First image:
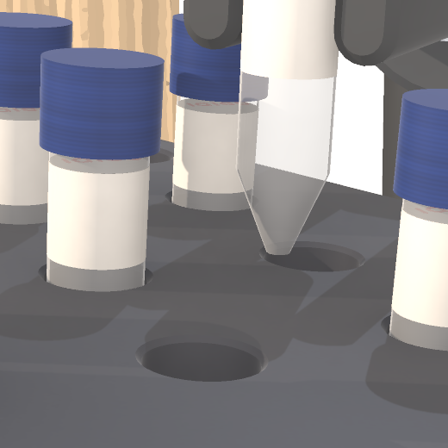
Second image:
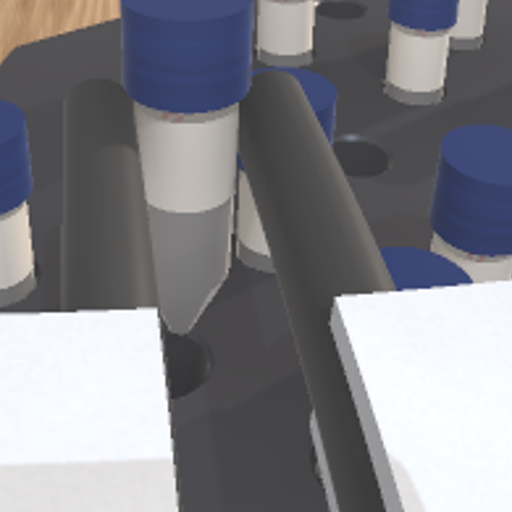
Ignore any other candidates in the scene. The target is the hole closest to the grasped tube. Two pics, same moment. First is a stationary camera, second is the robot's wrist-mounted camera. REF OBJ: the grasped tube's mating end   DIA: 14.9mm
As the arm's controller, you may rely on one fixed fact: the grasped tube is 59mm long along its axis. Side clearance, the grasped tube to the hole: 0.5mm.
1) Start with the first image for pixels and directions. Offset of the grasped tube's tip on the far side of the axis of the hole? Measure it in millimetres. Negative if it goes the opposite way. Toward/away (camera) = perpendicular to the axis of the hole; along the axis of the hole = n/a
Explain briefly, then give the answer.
The first image: tip at [278, 252], hole at [312, 255]
The second image: tip at [179, 326], hole at [161, 361]
Let g be the gap along the axis, d the offset away from the first image's camera, and s the offset to the right in the first image
s ≈ -5.6 mm
In the first image it looks 0.2 mm out along the axis: 0.96 g + 0.28 d = 0.2
In the second image it looks 5.8 mm out along the axis: 0.71 g - 0.64 d - 0.3 s = 5.8
Solving: g = 1.6 mm, d = -4.7 mm
So: -4.7
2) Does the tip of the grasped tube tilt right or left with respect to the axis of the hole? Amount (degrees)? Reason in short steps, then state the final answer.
Tip at [278, 252]
30 mm back along its center line: [289, 64]
If it were straight, that would be at [292, 64]
The difference has a component of 3.0 px left
At about 6.49 px/mm, that's 3.0 / 6.49 = 0.5 mm
Its rear end leans asin(0.5 / 30) = 1° that way, so its tip points right
So: right, 1°
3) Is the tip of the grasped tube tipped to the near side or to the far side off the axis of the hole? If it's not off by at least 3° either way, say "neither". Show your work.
Tip at [278, 252]
30 mm back along its center line: [289, 64]
If it were straight, that would be at [292, 64]
The difference has a component of 0.3 px to the far side
At about 1.02 px/mm, that's 0.3 / 1.02 = 0.3 mm
Its rear end leans asin(0.3 / 30) = 1° that way, so its tip points to the near side
So: neither
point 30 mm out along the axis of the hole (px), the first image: [327, 72]
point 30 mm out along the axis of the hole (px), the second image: [161, 212]
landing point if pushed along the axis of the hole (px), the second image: [179, 333]
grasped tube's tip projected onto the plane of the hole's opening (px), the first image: [277, 261]
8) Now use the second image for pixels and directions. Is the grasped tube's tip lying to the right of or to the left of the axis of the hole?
right
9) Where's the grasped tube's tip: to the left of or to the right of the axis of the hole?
right
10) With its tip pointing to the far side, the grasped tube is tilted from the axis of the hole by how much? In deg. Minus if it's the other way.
0
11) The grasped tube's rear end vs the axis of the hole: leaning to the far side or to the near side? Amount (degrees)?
0°
